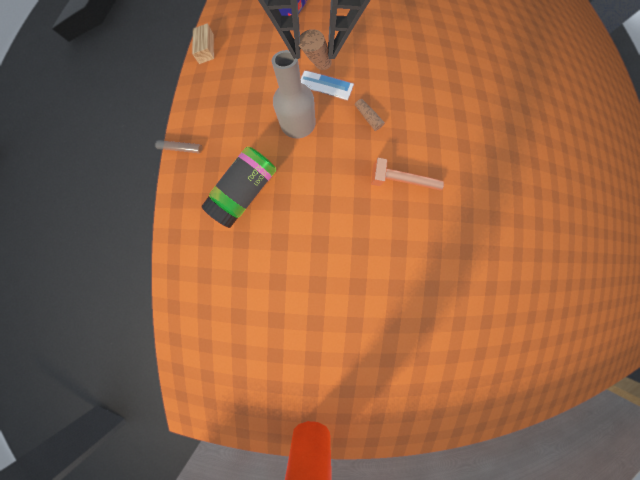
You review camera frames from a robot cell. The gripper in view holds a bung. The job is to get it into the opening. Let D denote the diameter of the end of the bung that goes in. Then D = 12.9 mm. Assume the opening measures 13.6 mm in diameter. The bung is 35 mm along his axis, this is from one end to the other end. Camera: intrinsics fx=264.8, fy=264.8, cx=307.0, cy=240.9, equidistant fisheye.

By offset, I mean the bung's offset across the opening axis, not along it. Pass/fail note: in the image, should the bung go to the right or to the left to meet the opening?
To the left
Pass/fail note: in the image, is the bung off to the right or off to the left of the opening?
Off to the right
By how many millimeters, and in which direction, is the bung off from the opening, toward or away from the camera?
15.7 mm toward the camera
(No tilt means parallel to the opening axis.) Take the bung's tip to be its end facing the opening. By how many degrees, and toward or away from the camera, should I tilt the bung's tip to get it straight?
17 degrees, toward the camera.
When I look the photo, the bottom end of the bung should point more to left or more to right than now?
left
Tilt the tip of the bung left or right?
Left
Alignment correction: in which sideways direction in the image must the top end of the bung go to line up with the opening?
Right
